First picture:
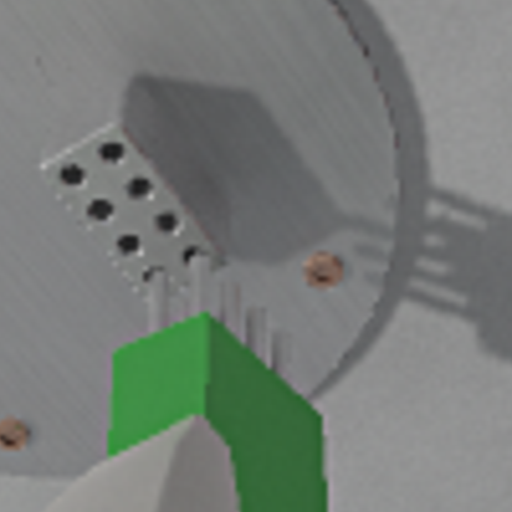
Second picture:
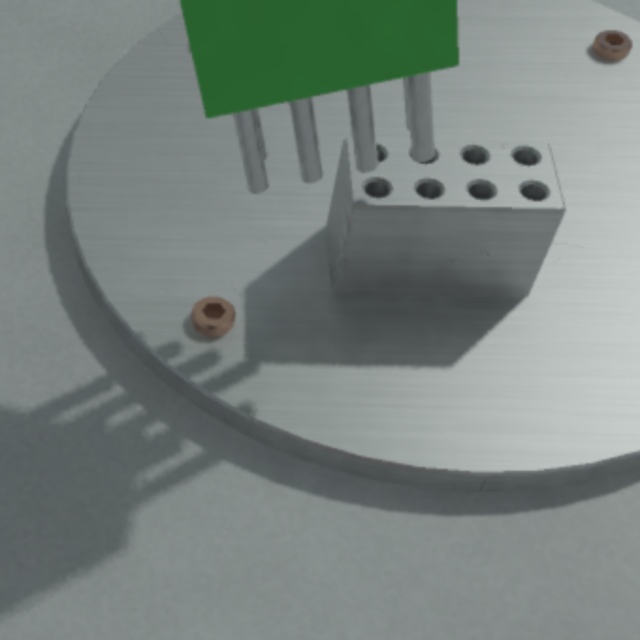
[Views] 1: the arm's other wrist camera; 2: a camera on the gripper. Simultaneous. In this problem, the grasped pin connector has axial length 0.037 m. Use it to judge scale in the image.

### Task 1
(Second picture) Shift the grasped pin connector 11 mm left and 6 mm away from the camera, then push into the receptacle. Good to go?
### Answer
No. That move goes the wrong way. Tilt the grasped pin connector's back end 16 degrees right and 4 degrees toward the camera, pivoting on its leading end. Shift the grasped pin connector 11 mm right and 6 mm away from the camera. Then guide it straight in.
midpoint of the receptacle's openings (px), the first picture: (134, 217)
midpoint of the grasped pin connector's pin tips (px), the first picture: (221, 307)
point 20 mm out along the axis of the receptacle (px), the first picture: (115, 328)
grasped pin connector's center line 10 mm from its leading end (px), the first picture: (221, 384)
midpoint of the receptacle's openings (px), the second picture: (452, 171)
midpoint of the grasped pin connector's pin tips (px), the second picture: (337, 156)
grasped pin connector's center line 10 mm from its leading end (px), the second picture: (325, 58)
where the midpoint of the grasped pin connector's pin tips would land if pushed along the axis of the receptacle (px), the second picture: (330, 190)
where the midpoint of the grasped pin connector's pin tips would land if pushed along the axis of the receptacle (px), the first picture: (222, 285)
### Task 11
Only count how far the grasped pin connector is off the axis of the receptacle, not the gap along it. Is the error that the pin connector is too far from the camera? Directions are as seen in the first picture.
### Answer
Yes
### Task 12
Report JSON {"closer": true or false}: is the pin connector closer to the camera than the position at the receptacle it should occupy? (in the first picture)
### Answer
{"closer": false}
